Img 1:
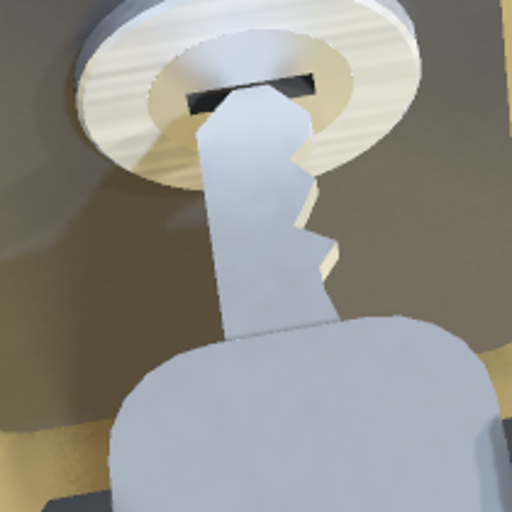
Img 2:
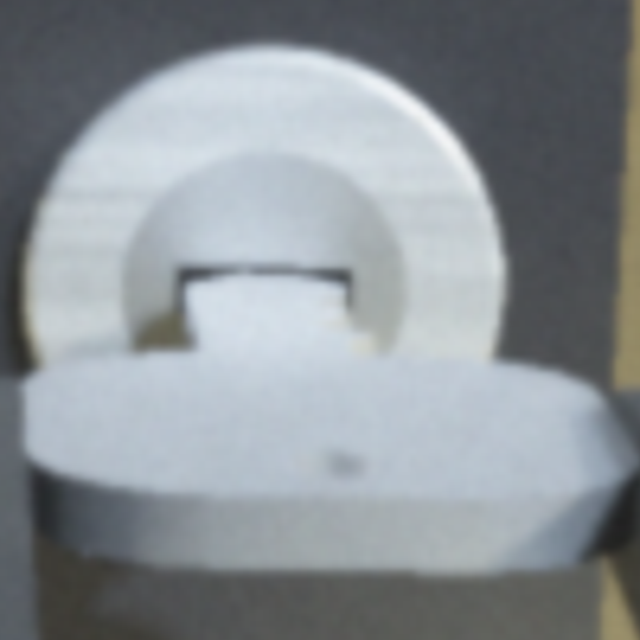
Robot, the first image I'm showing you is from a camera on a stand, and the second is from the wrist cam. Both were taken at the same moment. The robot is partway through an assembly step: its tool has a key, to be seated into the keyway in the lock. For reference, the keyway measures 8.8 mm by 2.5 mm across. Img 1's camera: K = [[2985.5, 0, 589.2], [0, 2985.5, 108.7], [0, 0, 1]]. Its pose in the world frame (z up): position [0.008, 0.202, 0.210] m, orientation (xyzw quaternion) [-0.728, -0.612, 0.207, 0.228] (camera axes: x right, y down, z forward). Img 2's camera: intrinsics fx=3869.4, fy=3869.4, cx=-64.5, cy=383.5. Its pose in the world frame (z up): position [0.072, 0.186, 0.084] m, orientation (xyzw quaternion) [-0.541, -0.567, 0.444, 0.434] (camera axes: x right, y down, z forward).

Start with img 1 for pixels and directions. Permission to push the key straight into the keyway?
Yes. It's lined up and straight, so guide it straight in.
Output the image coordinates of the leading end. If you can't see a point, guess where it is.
[252, 95]
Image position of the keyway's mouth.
[251, 93]
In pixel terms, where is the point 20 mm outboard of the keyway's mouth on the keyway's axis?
[289, 336]
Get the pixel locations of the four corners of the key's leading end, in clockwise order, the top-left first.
[232, 90], [268, 84], [271, 101], [236, 106]
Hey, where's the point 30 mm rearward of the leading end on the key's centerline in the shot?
[310, 471]
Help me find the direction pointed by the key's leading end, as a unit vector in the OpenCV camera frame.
[-0.19, -0.79, 0.58]
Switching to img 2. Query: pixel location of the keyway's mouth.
[264, 291]
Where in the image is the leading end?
[265, 292]
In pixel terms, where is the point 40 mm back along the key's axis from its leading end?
[335, 499]
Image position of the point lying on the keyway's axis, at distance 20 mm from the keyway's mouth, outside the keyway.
[295, 382]
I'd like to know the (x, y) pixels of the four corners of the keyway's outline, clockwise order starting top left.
[176, 265], [353, 267], [351, 316], [175, 314]
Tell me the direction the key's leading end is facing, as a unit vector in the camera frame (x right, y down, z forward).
[0.01, -0.23, 0.97]
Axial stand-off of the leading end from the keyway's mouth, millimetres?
0 mm
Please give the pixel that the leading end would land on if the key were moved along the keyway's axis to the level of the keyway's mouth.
[264, 292]
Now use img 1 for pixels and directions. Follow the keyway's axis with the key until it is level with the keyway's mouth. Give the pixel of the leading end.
[251, 94]
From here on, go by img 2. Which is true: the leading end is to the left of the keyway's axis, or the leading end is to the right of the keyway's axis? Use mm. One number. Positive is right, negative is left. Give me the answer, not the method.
0
